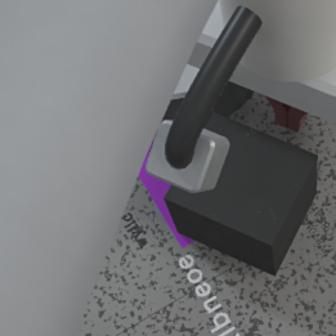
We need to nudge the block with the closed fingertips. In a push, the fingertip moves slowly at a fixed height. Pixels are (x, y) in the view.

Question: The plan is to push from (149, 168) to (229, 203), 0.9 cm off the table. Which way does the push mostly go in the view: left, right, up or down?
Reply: right

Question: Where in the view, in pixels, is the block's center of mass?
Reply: (244, 195)

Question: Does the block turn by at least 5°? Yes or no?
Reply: No
